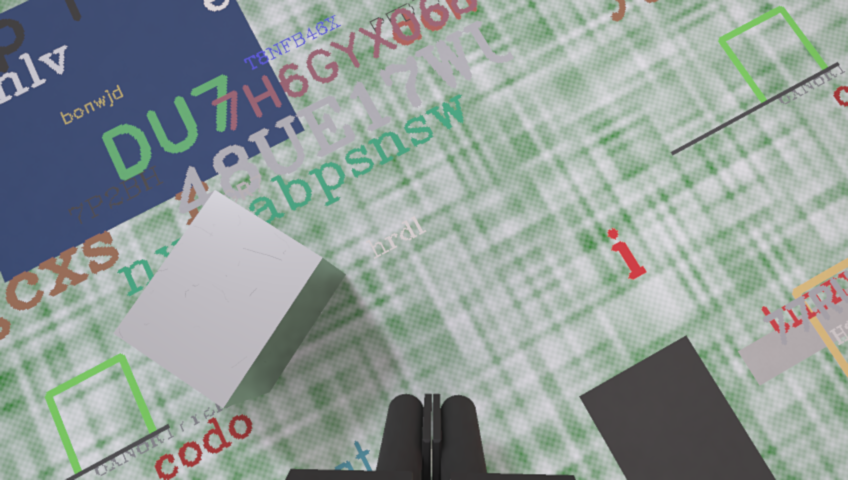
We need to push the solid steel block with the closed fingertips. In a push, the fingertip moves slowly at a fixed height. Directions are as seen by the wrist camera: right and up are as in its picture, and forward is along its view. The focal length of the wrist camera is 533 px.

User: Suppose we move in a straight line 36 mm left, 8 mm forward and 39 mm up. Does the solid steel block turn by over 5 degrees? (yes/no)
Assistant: yes

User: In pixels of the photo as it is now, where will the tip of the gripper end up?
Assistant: (285, 267)

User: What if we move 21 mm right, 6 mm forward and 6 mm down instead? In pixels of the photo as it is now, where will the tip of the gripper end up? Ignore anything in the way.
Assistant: (520, 451)

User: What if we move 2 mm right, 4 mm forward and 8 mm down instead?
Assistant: (439, 465)

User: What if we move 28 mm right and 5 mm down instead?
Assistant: (554, 458)
